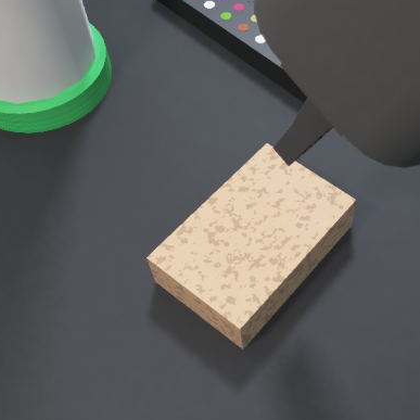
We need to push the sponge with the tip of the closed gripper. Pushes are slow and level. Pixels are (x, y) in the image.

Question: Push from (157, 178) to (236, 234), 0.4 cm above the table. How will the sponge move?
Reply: It slides along with almost no turn.
